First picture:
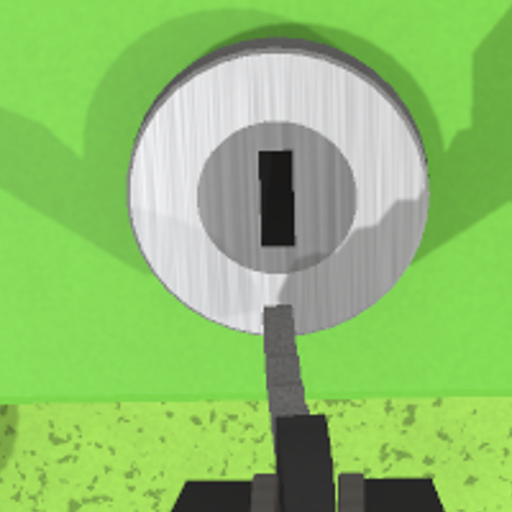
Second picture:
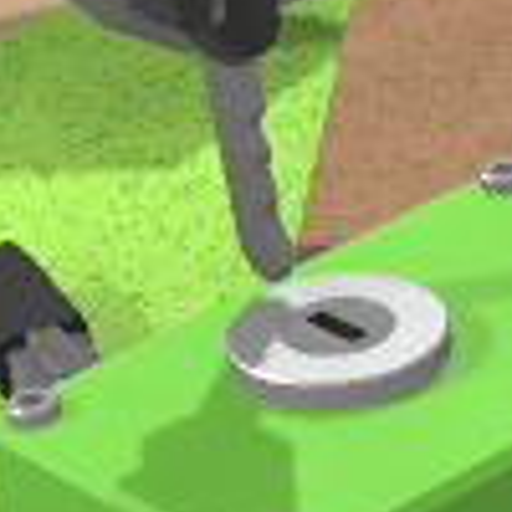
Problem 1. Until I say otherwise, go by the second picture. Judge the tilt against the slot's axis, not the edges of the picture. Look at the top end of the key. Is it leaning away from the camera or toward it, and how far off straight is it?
Toward the camera, 4 degrees
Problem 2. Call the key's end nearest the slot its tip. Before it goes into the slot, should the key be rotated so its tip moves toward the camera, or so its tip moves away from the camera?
It should be rotated so its tip moves toward the camera.
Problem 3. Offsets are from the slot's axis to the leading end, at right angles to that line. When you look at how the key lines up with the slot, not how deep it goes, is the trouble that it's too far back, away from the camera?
Yes
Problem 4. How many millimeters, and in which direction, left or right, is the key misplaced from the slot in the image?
7.0 mm, left
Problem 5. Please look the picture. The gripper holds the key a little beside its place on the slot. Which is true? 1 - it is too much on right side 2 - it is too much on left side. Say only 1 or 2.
2
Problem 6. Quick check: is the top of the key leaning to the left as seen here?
Yes.
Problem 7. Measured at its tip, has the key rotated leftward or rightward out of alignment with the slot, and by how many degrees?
Rightward, 4°
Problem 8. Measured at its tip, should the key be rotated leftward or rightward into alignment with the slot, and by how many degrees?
Leftward, 4°
